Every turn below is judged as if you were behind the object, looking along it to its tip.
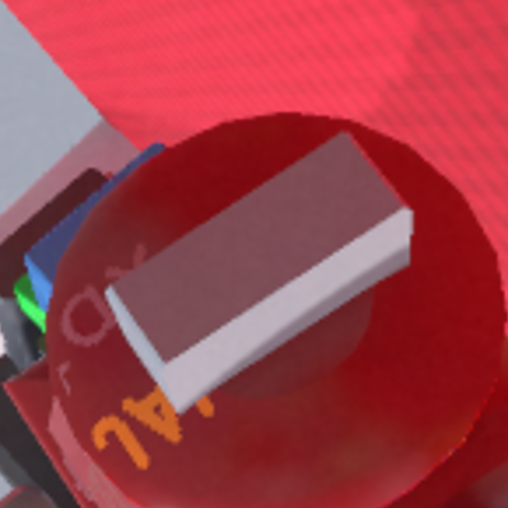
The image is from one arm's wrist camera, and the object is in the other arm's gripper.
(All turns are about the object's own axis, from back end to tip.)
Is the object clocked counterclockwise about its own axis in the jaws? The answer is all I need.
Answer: Yes
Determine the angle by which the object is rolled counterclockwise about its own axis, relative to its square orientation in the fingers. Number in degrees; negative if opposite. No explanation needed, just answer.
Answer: 9.0
